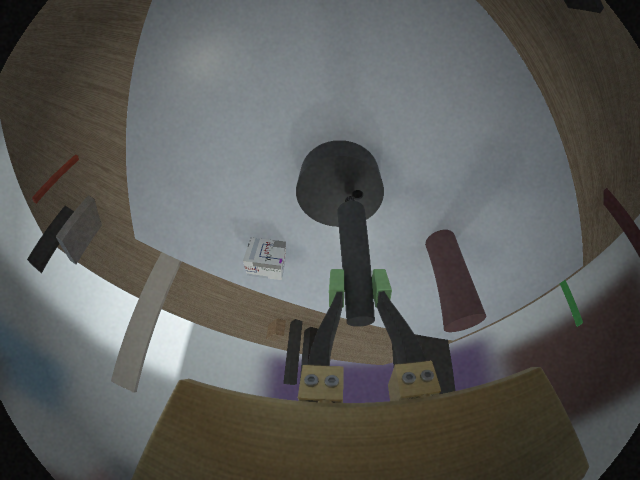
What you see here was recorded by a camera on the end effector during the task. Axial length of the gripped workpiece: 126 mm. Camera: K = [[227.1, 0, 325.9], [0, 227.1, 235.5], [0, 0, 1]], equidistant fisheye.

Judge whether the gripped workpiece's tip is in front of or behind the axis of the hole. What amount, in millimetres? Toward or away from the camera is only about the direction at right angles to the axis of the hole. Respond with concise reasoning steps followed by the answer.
Tip at (349, 199), hole at (357, 194)
Gap along the axis ≈ 6.1 mm
Pushed straight in, it lands at (349, 196)
Its miss has a component of 0.8 px away from the viewer
Scale that way ≈ 0.78 px/mm
Offset = 0.8 / 0.78 = 1.0 mm
So: Behind, 1.0 mm
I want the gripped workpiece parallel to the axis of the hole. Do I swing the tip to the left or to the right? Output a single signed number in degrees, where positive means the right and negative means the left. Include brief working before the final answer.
Tip at (349, 199)
50 mm back along its center line: (353, 236)
If it were straight, that would be at (351, 236)
The difference has a component of 1.9 px to the right
At about 1.18 px/mm, that's 1.9 / 1.18 = 1.6 mm
Its tail end leans asin(1.6 / 50) = 2° that way, so its tip points to the left
So: 2
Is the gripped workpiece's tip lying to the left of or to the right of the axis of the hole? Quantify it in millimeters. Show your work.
Tip at (349, 199), hole at (357, 194)
Gap along the axis ≈ 6.1 mm
Pushed straight in, it lands at (349, 196)
Its miss has a component of 7.9 px to the left
Scale that way ≈ 0.98 px/mm
Offset = 7.9 / 0.98 = 8.1 mm
So: Left, 8.1 mm
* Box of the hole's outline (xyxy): [352, 190, 362, 198]
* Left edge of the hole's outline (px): (352, 195)
